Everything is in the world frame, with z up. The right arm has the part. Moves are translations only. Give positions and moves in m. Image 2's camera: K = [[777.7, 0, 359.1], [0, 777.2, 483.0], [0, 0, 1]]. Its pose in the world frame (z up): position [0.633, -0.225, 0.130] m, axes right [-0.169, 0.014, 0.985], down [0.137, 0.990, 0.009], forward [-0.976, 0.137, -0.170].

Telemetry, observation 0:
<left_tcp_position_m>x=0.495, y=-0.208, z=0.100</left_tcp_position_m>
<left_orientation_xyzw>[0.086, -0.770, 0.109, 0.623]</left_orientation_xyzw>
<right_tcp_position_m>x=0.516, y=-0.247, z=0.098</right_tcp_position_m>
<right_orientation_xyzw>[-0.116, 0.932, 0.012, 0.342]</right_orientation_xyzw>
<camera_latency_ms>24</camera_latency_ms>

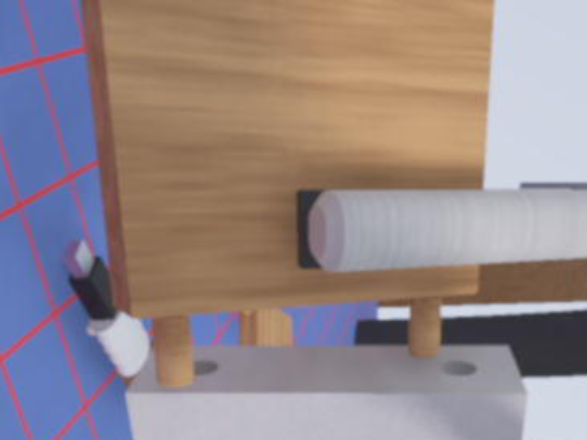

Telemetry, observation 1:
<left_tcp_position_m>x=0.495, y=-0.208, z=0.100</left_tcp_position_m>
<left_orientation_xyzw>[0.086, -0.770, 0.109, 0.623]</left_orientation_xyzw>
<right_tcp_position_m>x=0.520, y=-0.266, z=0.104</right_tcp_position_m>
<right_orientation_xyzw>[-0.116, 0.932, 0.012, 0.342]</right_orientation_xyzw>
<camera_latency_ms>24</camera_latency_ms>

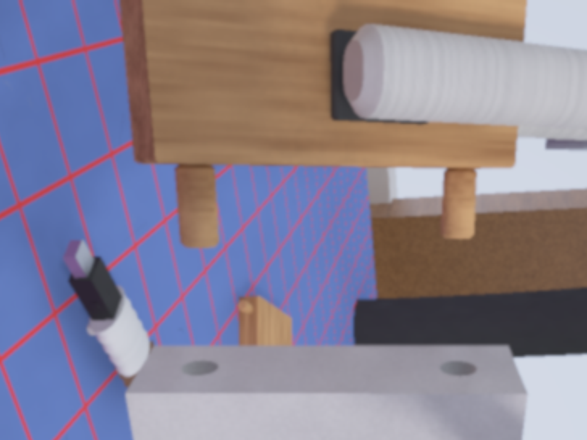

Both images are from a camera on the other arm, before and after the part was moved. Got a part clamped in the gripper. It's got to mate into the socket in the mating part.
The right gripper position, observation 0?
x=0.516, y=-0.247, z=0.098

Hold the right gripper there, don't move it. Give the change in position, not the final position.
x=0.000, y=0.000, z=0.000
